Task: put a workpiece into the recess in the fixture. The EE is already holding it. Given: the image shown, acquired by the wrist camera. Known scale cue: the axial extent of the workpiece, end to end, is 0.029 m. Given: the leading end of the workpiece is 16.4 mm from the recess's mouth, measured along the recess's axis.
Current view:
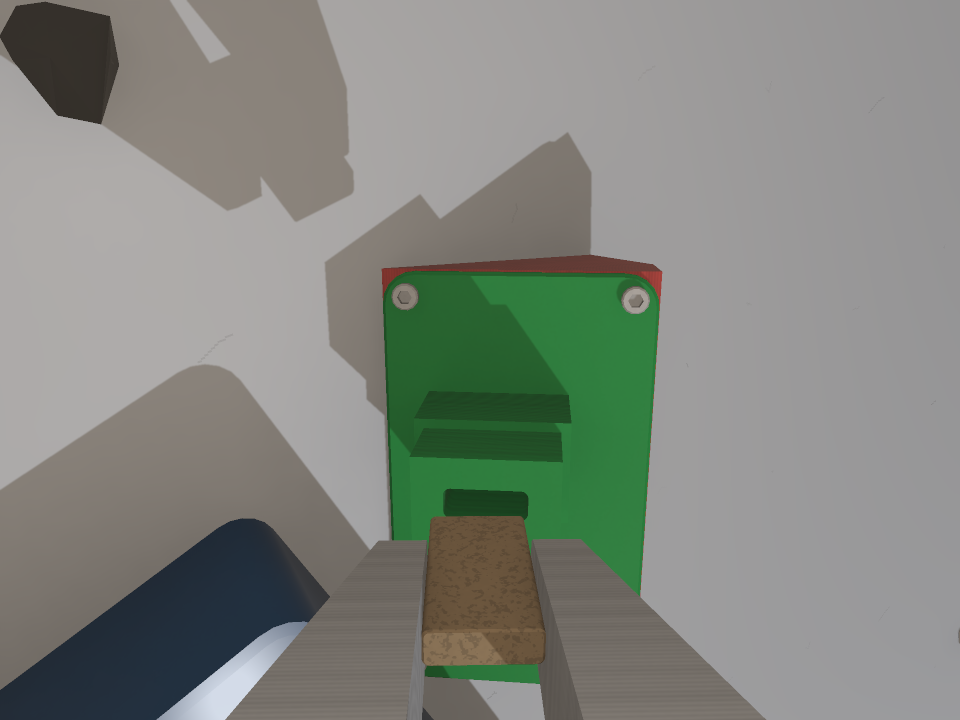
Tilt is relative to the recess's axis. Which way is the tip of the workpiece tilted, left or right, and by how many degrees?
Left, 7.0 degrees
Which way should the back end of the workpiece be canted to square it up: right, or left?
It should be canted left.
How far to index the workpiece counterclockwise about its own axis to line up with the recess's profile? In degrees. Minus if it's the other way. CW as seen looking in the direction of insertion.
0.5
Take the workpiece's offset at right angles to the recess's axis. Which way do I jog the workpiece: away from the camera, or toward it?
away
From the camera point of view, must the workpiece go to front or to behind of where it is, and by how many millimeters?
To behind, 3.8 mm
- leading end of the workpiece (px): (477, 529)
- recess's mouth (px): (485, 504)
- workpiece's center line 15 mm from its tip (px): (480, 581)
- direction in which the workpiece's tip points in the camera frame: [-0.03, -0.26, 0.97]
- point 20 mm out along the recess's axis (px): (474, 562)
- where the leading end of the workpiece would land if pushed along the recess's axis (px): (485, 485)
